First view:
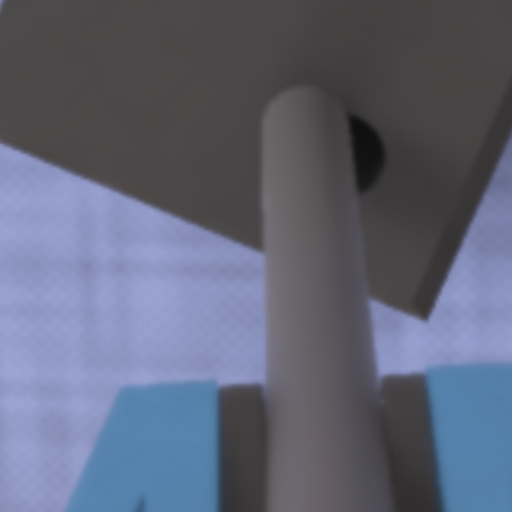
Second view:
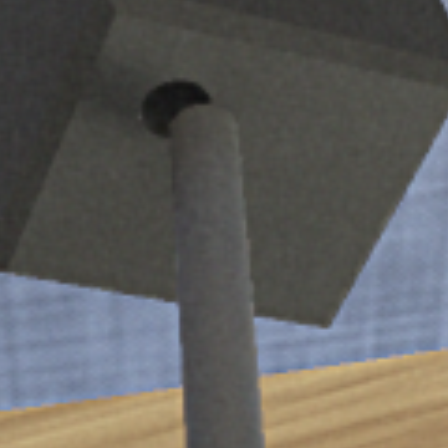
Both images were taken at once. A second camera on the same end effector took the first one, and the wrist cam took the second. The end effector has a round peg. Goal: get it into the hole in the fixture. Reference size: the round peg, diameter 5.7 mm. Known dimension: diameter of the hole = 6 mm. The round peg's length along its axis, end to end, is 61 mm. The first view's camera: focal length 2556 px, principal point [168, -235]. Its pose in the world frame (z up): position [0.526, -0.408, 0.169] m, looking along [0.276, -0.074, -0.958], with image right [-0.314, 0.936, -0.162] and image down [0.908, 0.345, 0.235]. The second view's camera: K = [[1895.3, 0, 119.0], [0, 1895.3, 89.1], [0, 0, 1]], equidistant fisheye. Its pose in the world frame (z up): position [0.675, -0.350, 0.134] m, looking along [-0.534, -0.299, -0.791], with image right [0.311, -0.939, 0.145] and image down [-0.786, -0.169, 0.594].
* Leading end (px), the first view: [305, 127]
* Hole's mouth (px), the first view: [339, 155]
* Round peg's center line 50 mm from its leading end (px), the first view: [328, 474]
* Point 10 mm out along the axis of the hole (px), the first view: [324, 216]
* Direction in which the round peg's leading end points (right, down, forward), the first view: [0.03, -0.18, 0.98]
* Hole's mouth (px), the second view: [175, 109]
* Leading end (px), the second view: [203, 130]
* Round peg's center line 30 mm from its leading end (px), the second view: [222, 406]
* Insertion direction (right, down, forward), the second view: [-0.14, -0.59, 0.79]
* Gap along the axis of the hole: 0.6 mm
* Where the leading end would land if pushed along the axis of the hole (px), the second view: [202, 126]
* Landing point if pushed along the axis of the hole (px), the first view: [306, 124]

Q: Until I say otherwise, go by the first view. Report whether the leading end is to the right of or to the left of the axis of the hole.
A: Left

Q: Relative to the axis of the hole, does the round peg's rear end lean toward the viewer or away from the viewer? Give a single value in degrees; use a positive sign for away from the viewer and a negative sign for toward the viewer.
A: -5.0

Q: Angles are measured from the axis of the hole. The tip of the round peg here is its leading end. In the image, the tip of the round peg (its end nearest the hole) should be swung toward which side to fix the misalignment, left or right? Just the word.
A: right

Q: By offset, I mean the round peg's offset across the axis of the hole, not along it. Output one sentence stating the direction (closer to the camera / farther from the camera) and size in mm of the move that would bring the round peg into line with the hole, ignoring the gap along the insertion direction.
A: Move it 1.4 mm farther from the camera.

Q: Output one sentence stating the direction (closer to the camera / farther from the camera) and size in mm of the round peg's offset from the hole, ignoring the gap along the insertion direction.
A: The round peg is 1.4 mm closer to the camera.
